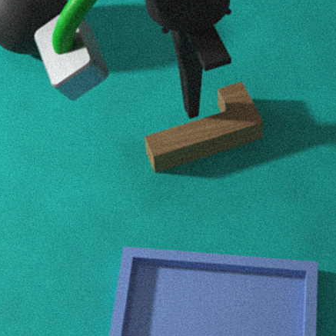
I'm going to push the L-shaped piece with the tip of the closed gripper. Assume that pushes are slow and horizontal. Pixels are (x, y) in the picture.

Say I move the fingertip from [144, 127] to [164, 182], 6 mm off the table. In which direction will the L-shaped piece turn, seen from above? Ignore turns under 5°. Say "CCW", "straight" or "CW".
CCW
